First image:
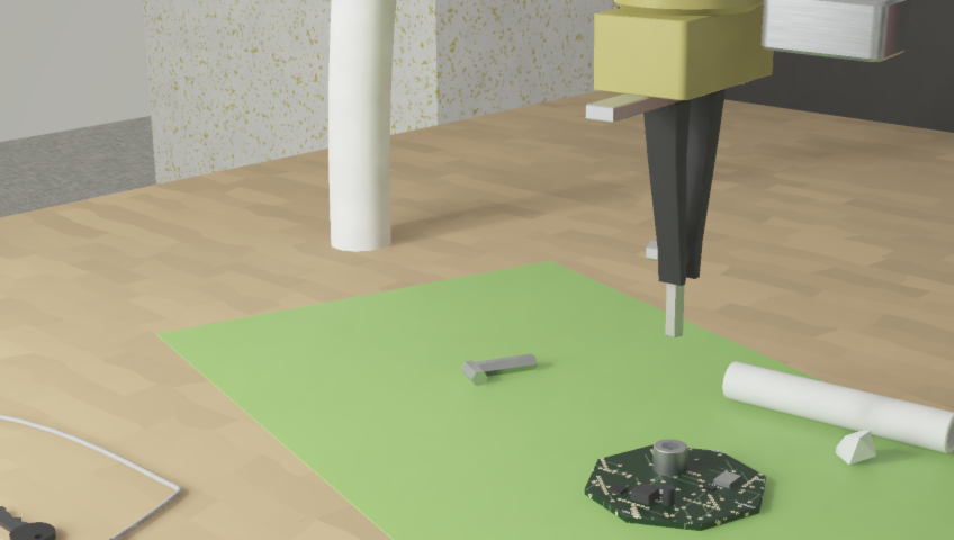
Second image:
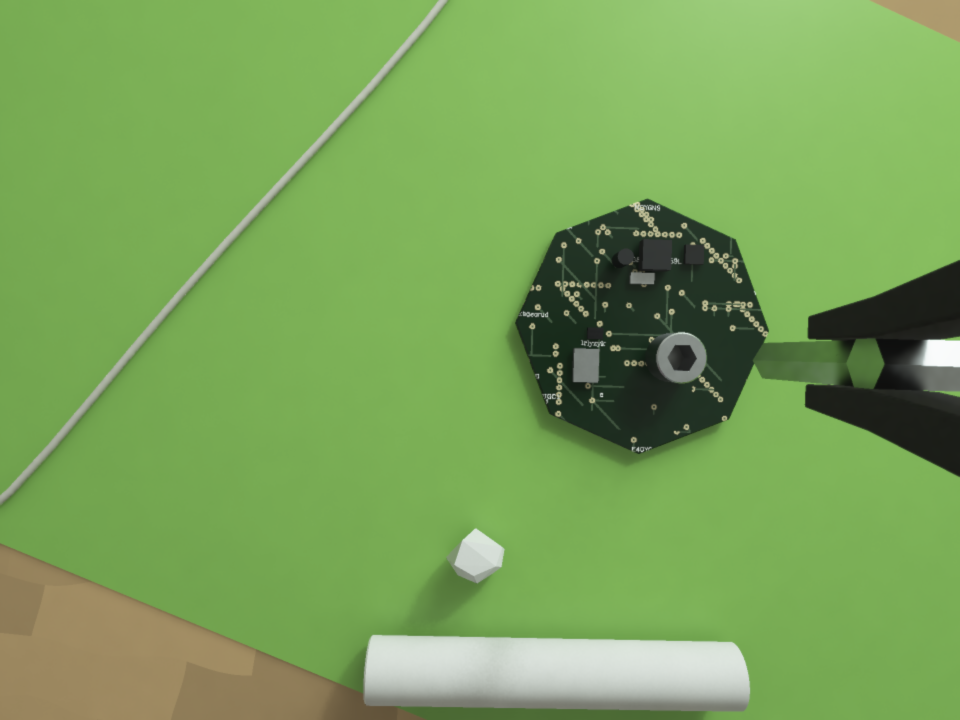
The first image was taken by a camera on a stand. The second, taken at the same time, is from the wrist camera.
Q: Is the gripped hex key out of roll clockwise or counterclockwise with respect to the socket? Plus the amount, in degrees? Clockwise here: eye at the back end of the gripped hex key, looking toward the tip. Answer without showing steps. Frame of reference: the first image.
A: 0°
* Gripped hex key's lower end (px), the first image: [674, 334]
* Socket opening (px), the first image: [670, 445]
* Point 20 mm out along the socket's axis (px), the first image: [672, 405]
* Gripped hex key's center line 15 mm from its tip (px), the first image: [675, 303]
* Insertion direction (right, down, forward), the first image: [0.01, 0.96, 0.30]
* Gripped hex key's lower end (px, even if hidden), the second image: [771, 360]
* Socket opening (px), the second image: [682, 358]
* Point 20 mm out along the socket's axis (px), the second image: [708, 358]
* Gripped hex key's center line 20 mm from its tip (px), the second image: [825, 362]
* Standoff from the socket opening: 54.7 mm
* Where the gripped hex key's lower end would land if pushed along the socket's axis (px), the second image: [682, 358]
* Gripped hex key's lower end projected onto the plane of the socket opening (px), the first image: [670, 445]
